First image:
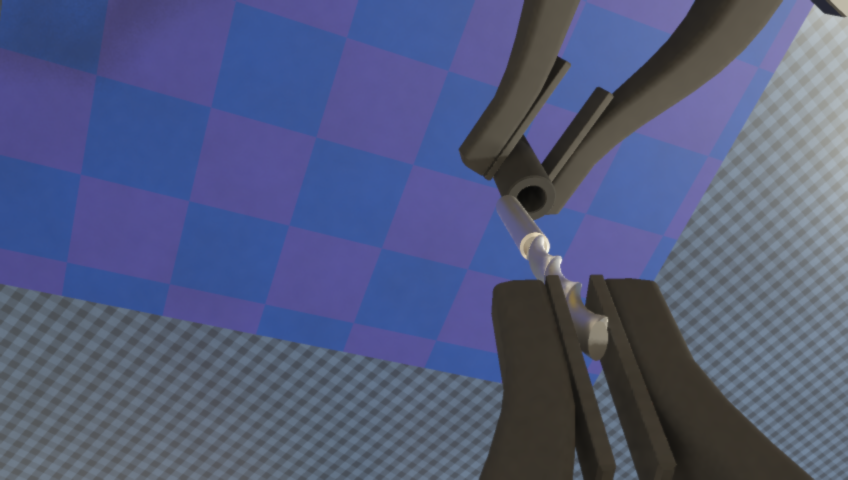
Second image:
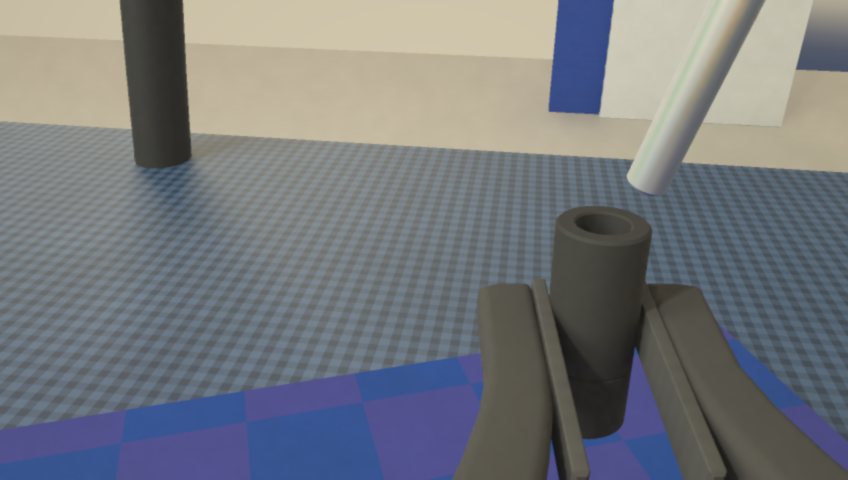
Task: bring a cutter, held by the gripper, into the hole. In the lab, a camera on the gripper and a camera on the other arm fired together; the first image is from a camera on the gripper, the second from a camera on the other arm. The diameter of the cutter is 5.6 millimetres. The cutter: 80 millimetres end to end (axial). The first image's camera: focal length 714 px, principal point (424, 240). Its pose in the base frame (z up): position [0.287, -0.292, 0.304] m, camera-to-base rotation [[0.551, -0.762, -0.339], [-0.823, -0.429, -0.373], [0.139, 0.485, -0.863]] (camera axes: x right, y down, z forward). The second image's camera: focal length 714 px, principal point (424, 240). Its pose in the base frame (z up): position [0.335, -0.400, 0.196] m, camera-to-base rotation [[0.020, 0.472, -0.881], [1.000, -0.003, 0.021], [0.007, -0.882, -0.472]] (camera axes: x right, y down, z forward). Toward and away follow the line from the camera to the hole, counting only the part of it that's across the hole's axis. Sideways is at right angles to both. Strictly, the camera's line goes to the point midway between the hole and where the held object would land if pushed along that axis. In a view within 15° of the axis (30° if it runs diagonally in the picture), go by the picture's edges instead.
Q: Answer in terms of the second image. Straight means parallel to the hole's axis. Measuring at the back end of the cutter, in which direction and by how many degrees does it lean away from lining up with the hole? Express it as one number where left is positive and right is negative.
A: -16°

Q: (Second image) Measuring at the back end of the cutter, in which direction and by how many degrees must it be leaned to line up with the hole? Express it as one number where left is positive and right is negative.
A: +16°

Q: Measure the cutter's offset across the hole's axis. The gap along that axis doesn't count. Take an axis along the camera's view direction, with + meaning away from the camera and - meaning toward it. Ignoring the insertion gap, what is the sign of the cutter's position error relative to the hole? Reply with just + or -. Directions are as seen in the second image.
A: +

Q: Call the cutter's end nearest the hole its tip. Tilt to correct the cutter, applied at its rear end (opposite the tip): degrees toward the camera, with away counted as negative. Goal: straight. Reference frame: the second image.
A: -7°

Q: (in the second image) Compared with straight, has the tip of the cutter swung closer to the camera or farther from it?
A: farther

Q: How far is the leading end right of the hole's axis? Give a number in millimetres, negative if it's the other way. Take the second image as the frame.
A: 5

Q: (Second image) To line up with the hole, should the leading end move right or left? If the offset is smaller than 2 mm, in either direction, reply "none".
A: Left
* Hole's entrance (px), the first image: (531, 199)
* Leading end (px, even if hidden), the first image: (507, 206)
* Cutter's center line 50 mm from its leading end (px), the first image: (550, 270)
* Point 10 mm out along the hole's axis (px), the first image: (541, 220)
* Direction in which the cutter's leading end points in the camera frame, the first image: [-0.03, -0.26, 0.96]
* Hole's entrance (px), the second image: (603, 222)
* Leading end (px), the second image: (645, 186)
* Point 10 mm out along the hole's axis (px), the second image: (612, 151)
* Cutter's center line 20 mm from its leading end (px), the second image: (713, 47)
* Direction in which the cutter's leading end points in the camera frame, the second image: [-0.23, 0.78, 0.58]
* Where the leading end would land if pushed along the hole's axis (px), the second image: (641, 212)
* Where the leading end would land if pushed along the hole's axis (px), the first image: (503, 198)

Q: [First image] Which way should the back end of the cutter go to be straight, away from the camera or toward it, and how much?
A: Away from the camera, 17 degrees.
